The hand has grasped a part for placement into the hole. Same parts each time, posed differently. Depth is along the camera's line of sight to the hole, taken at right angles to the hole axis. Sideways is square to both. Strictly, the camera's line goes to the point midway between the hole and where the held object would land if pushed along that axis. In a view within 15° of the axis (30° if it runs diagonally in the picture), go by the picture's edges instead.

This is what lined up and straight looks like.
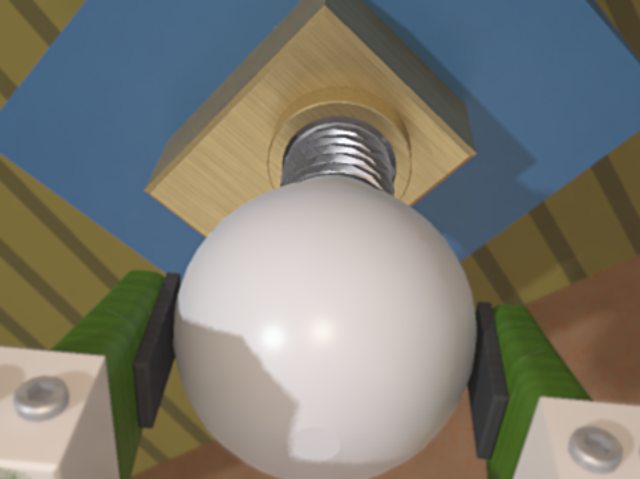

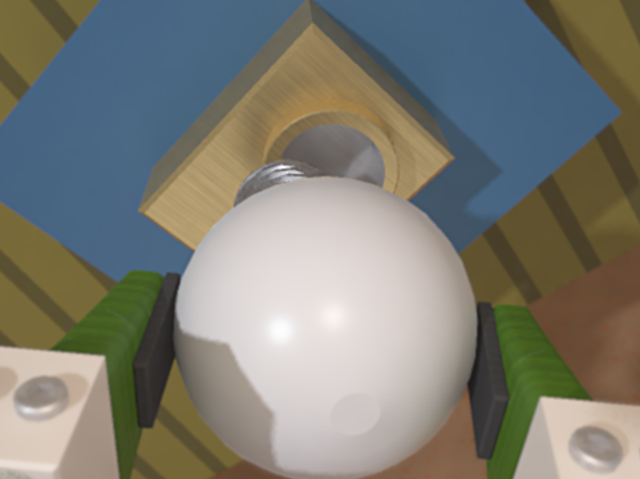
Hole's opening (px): [331, 175]
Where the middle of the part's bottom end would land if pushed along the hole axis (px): [285, 192]

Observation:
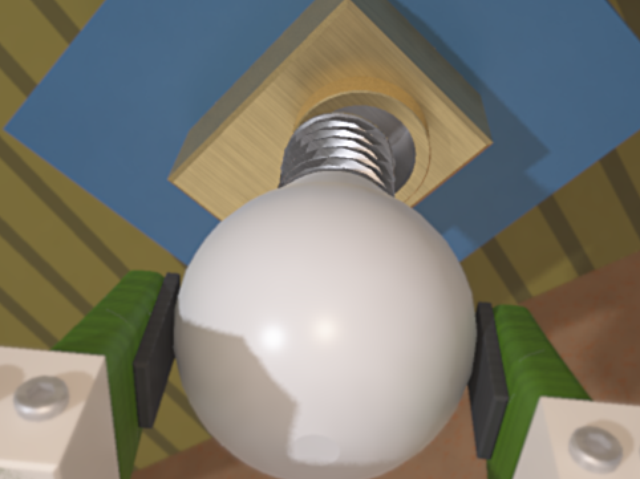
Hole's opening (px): [359, 157]
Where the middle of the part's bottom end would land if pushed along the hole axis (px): [340, 146]

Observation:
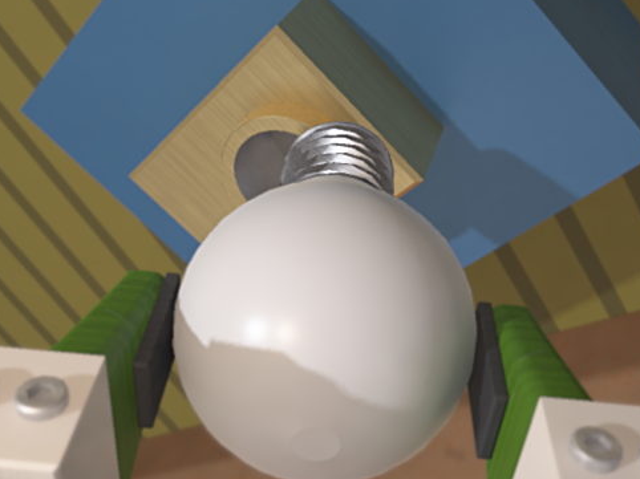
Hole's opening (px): [284, 179]
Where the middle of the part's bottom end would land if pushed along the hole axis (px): [342, 162]

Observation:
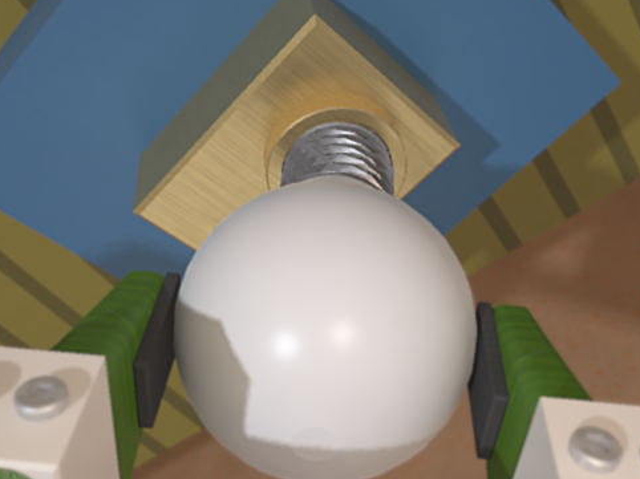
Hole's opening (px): [337, 172]
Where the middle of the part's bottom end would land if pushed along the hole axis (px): [337, 163]

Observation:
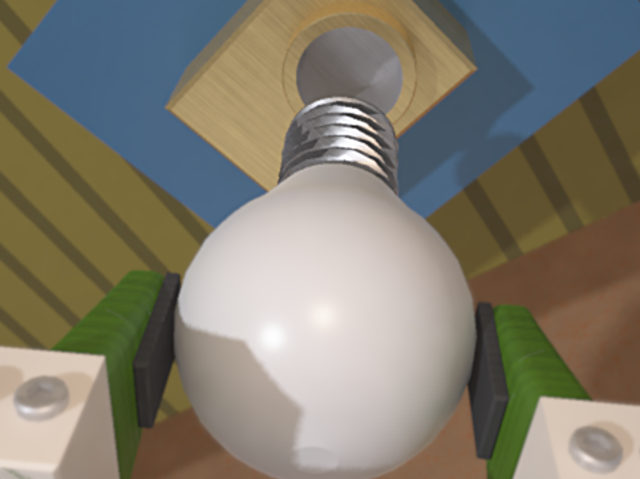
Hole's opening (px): [349, 79]
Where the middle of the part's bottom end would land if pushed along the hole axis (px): [345, 97]

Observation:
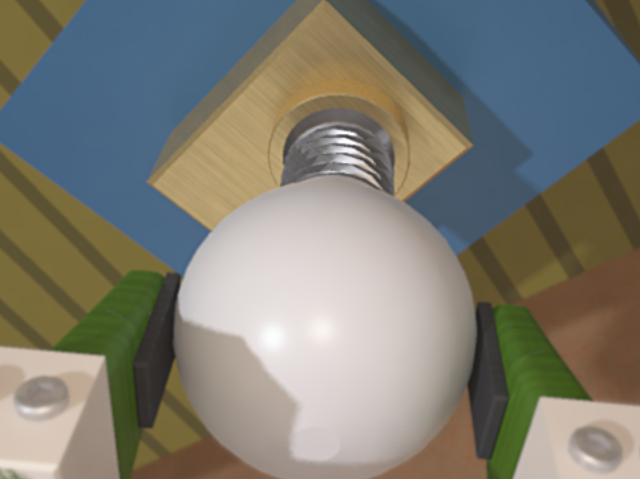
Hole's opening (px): [338, 159]
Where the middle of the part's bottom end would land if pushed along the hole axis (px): [339, 160]

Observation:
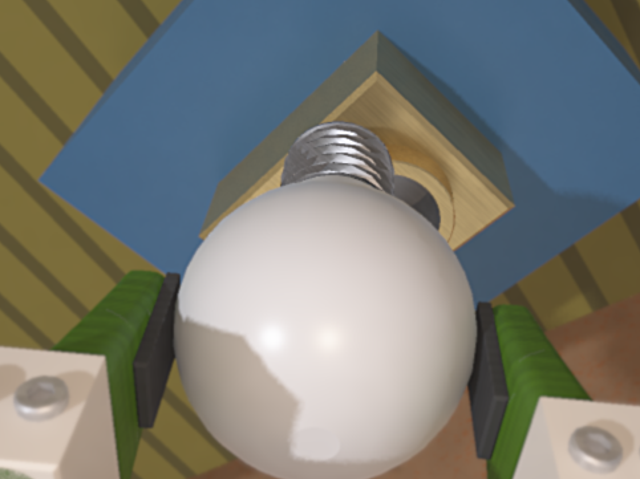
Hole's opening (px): [386, 221]
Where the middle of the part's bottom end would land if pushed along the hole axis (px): [339, 161]
